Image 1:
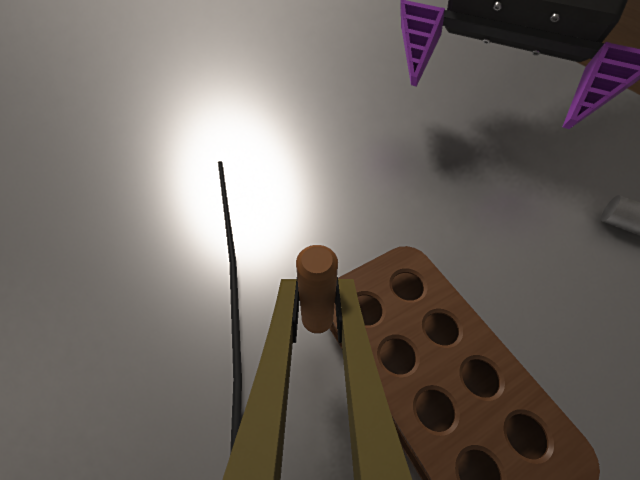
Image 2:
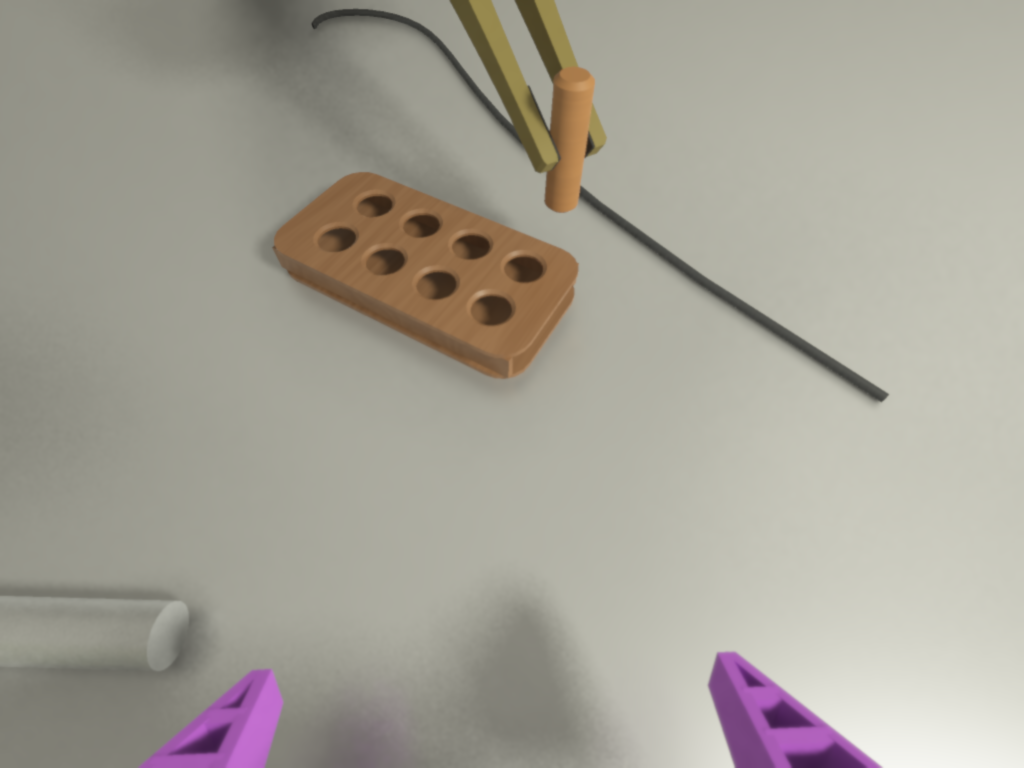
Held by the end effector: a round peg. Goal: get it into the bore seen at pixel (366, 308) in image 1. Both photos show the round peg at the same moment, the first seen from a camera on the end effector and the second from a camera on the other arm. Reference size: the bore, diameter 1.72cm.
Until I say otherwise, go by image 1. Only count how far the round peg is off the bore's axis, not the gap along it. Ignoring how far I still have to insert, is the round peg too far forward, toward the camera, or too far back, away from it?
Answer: It's too far forward.

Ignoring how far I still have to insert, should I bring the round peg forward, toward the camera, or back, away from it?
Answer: I should bring it back.

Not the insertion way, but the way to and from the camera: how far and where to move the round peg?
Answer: 15.8 mm farther from the camera

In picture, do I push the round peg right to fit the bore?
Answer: Yes
